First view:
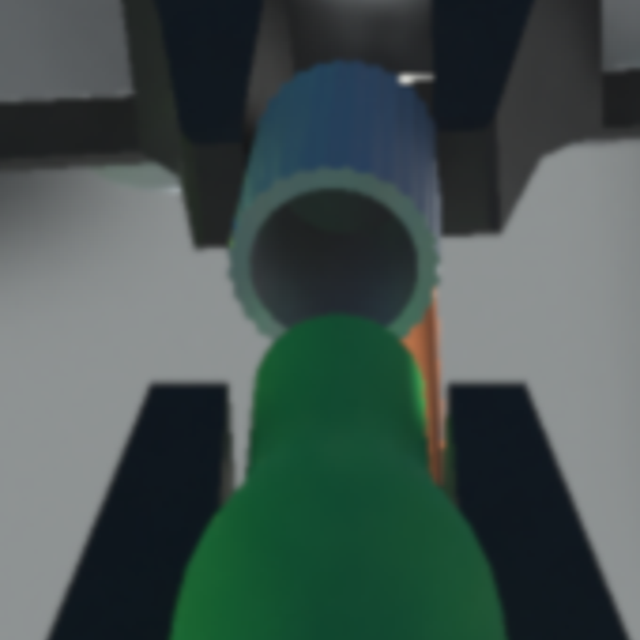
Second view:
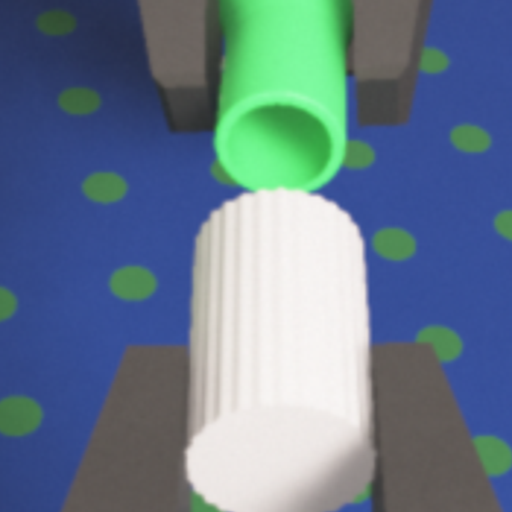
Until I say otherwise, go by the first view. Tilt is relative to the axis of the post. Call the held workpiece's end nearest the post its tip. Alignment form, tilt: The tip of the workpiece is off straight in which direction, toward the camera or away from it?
The tip is off straight by 3° away from the camera.
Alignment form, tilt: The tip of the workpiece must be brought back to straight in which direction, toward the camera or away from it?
The tip must be brought back 3° toward the camera.
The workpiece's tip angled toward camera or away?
away
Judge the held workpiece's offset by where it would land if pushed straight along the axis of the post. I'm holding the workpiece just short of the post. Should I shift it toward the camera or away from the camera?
I should shift it away from the camera.
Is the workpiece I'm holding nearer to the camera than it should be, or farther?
It's nearer than it should be.
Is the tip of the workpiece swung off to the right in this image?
No.
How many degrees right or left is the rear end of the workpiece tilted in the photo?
2° right.
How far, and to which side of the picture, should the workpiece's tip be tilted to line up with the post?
2° to the right
